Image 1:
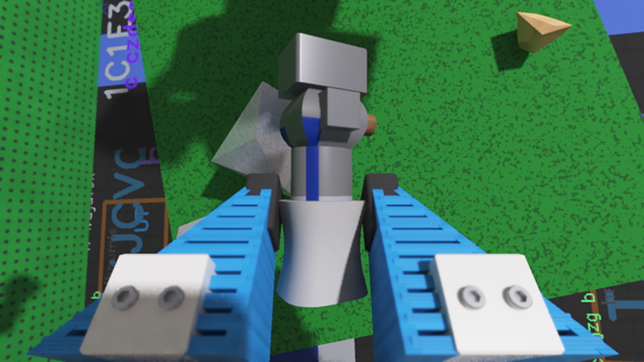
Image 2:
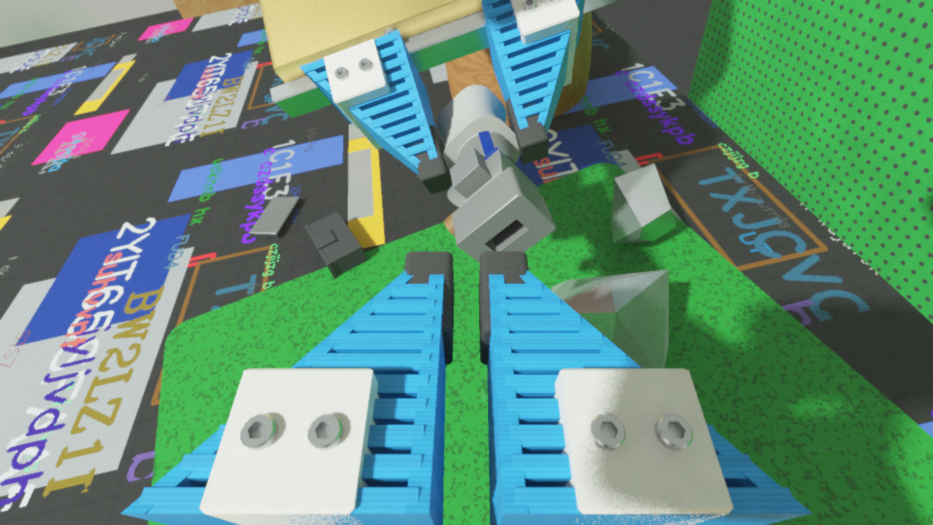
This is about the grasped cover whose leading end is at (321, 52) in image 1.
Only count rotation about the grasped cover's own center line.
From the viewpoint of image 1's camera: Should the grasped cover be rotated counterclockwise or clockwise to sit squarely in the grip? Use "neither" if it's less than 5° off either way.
Counterclockwise

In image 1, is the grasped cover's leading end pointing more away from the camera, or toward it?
Away
